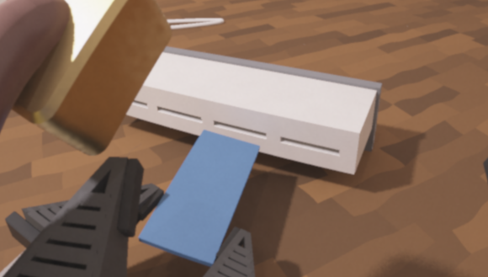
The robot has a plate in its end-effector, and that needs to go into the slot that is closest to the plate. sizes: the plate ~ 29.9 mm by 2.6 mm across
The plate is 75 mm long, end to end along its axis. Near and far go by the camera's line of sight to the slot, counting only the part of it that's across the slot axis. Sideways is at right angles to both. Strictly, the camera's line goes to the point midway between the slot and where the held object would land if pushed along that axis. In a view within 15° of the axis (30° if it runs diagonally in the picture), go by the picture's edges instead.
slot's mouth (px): [239, 129]
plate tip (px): [231, 139]
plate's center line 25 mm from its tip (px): [215, 170]
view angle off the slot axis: 44°
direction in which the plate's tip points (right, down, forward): [0.22, -0.46, 0.86]
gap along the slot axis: 9.1 mm
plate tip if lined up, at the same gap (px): [231, 138]
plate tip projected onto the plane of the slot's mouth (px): [239, 130]
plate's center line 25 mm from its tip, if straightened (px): [206, 168]
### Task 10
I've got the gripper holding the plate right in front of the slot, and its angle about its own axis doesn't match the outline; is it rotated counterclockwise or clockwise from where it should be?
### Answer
It's rotated 11° clockwise from where it should be.
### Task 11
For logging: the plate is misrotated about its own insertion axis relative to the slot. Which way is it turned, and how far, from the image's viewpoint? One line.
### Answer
clockwise 11 degrees
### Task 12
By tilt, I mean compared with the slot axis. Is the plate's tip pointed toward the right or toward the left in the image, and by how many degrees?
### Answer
Toward the left, 9°
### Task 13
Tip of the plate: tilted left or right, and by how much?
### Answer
Left by 9°
